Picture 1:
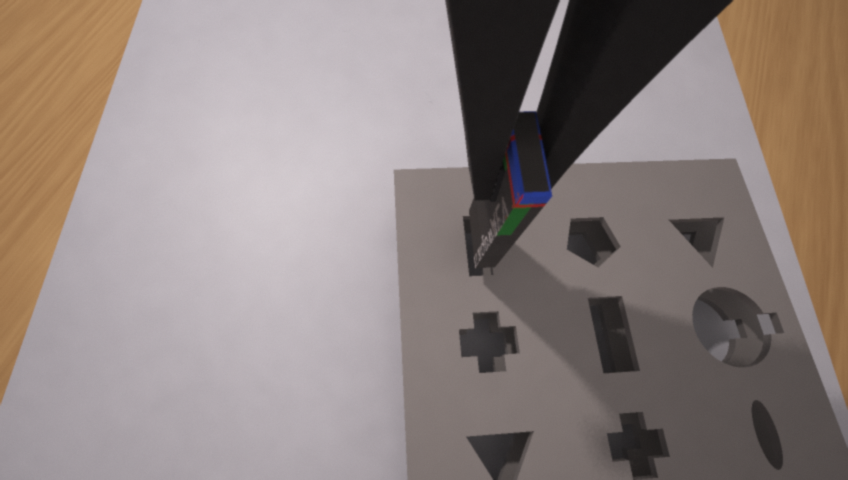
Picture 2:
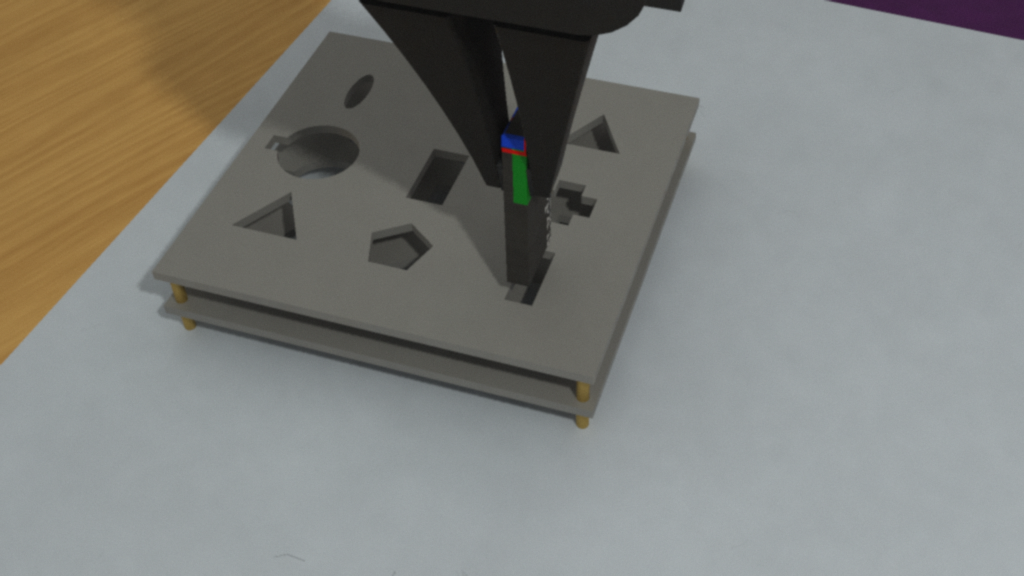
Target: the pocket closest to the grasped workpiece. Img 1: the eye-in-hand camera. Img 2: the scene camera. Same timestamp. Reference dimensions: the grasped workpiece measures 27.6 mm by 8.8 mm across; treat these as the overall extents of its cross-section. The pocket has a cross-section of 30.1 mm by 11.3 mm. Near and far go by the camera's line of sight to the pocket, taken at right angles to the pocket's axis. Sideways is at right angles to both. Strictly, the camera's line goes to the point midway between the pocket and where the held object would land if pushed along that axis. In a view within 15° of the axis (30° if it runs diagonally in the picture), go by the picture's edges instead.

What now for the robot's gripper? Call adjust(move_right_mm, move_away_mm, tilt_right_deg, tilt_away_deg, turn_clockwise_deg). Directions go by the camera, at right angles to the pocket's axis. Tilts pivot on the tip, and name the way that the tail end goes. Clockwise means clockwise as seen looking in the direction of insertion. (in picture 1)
adjust(-0.1, -0.2, 0, 0, 0)
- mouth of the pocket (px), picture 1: (477, 244)
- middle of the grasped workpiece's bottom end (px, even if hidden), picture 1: (481, 239)
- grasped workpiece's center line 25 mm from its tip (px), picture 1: (492, 217)
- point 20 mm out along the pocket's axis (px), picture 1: (486, 229)
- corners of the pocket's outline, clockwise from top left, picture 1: (462, 216), (485, 215), (493, 275), (469, 276)
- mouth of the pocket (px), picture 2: (530, 275)
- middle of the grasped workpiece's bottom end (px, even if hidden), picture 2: (529, 261)
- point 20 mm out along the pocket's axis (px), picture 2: (529, 239)
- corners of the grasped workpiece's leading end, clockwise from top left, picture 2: (531, 237), (547, 241), (527, 286), (510, 282)
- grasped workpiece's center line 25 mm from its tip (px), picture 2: (528, 214)
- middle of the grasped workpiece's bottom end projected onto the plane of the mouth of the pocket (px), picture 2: (529, 275)
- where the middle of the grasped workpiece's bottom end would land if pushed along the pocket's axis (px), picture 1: (478, 244)
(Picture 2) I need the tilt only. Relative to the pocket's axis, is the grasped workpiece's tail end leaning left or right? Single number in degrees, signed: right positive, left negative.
0
